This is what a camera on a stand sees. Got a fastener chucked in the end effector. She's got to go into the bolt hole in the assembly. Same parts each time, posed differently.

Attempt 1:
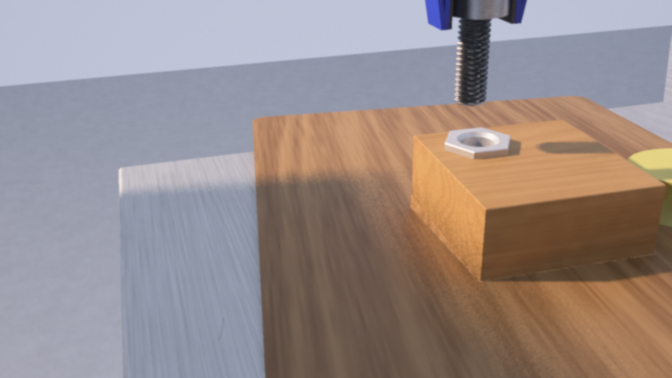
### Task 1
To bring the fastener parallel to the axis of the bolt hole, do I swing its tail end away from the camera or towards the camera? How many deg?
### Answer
0°
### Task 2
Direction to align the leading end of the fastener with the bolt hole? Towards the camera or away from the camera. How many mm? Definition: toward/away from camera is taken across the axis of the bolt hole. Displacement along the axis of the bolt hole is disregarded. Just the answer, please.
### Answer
4 mm away
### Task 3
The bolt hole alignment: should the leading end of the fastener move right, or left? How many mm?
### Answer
5 mm right
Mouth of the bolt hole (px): (478, 139)

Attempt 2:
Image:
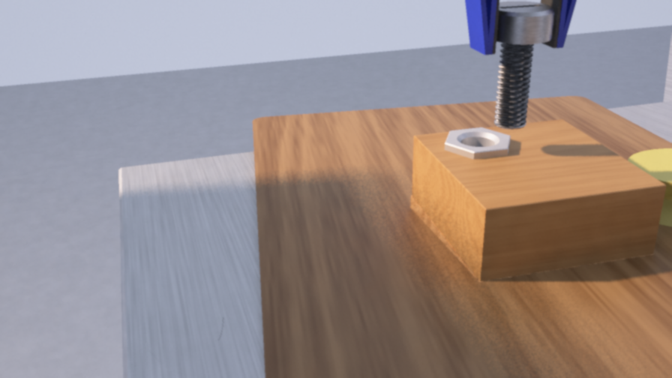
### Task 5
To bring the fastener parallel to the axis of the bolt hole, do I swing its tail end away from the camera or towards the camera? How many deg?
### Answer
0°
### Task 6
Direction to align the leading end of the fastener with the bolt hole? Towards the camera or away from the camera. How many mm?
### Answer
4 mm away
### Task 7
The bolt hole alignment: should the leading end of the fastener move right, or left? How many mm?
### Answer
15 mm left
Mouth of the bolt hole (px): (478, 139)
